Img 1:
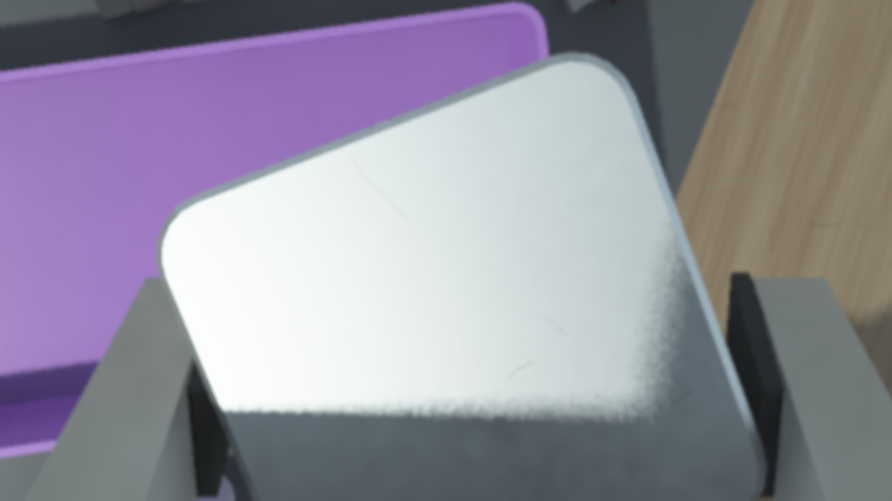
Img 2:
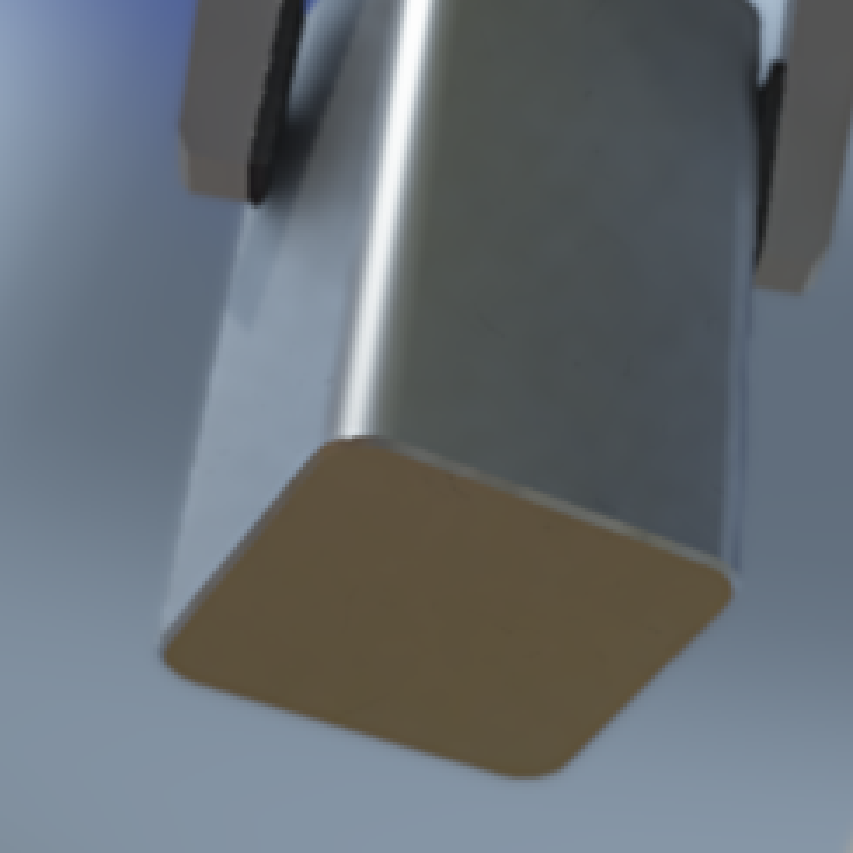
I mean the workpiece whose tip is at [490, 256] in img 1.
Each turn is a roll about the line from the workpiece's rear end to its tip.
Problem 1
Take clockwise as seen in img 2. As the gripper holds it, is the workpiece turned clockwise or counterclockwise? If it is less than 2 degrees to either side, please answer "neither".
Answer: Clockwise
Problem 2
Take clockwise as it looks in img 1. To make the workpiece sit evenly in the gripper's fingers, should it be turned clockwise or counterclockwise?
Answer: Clockwise
